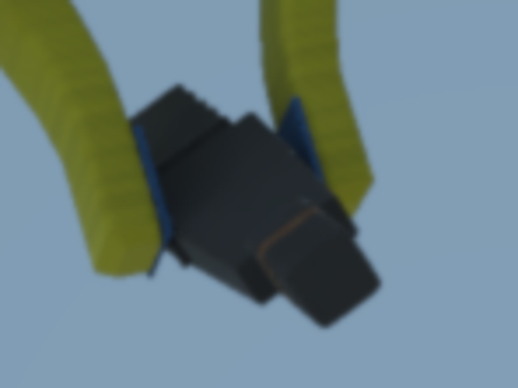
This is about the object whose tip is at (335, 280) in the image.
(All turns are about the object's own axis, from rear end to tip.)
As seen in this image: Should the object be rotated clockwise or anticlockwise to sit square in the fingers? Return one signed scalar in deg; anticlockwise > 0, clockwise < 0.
-25.6

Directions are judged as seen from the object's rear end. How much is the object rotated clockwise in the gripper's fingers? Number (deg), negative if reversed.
25.6

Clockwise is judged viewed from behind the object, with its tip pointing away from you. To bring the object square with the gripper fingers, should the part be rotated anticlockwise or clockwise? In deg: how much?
anticlockwise, 25.6°
